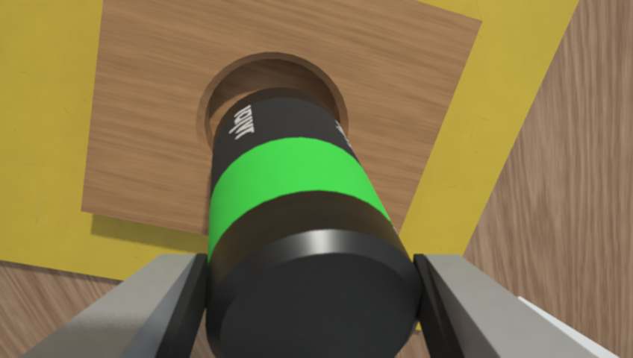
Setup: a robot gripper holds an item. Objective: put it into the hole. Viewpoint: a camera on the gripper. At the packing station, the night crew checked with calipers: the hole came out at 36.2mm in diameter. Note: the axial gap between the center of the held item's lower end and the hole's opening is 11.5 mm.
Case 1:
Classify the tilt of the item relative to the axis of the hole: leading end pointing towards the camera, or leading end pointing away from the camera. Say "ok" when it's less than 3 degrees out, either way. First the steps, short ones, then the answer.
If it were straight, the item would be seen about 20° from end-on
It's seen about 26° from end-on
Its back end leans 26 - 20 = 6° away from the camera, so its leading end points towards the camera
Answer: towards
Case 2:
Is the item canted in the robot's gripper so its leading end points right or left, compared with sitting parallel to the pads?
left
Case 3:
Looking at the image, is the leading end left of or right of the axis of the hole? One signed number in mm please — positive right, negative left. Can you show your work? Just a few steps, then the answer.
Leading end at (278, 146), hole at (273, 129)
Gap along the axis ≈ 11.5 mm
Pushed straight in, it lands at (277, 131)
Its miss has a component of 3.8 px right
Scale that way ≈ 3.79 px/mm
Offset = 3.8 / 3.79 = 1.0 mm
Answer: 1.0
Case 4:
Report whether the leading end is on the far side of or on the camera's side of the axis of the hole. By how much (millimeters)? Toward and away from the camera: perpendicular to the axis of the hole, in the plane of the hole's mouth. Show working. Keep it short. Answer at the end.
Leading end at (278, 146), hole at (273, 129)
Gap along the axis ≈ 11.5 mm
Pushed straight in, it lands at (277, 131)
Its miss has a component of 2.1 px away from the camera
Scale that way ≈ 3.62 px/mm
Offset = 2.1 / 3.62 = 0.6 mm
Answer: 0.6 mm to the far side
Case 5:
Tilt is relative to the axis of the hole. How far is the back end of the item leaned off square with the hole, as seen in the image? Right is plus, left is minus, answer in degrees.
4°
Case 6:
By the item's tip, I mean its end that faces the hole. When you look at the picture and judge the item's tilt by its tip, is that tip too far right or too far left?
The tip is too far left.
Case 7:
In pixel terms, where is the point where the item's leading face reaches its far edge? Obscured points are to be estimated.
(279, 193)
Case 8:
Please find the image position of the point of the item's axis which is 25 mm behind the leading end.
(290, 200)
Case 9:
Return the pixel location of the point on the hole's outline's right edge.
(341, 127)
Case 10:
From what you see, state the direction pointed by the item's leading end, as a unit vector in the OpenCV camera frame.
[-0.17, -0.49, 0.86]
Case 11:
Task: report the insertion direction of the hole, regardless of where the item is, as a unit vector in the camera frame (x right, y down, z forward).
[-0.09, -0.40, 0.91]
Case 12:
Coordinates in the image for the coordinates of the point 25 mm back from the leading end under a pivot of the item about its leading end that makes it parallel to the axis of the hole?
(280, 189)
